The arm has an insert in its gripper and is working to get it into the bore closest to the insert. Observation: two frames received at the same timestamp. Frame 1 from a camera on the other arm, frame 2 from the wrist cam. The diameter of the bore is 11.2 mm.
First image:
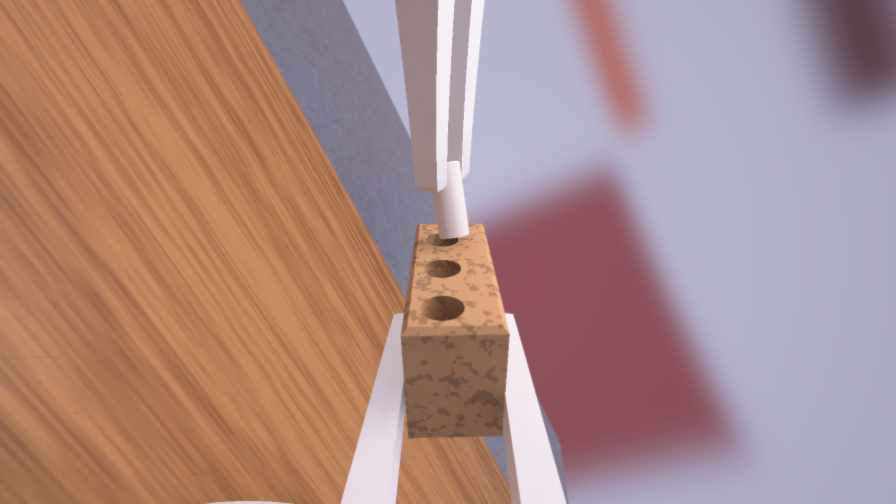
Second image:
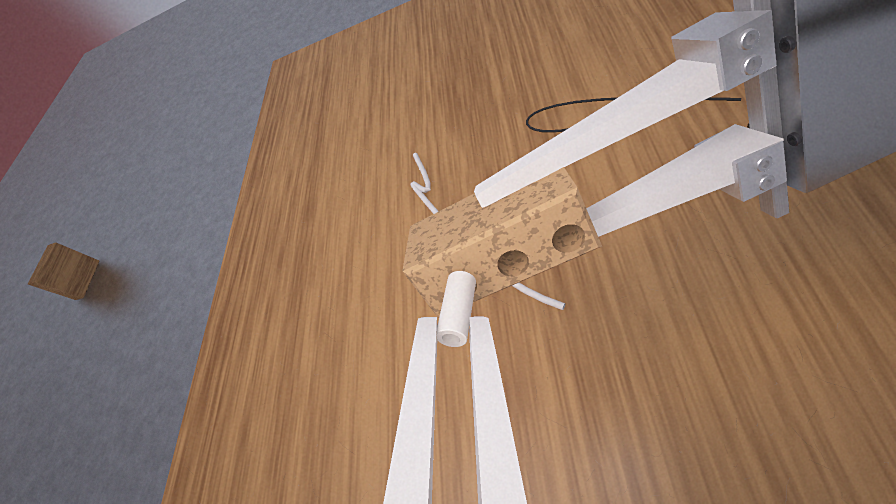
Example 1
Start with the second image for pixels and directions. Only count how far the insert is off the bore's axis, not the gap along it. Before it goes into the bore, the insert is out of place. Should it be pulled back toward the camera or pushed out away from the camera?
Pushed out

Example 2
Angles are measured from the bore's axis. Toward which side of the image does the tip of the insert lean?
Right

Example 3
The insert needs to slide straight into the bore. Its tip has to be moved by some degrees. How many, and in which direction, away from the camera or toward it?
14 degrees, away from the camera.

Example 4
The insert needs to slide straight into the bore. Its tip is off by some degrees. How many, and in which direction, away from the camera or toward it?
14 degrees, toward the camera.

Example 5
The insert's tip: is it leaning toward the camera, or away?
toward
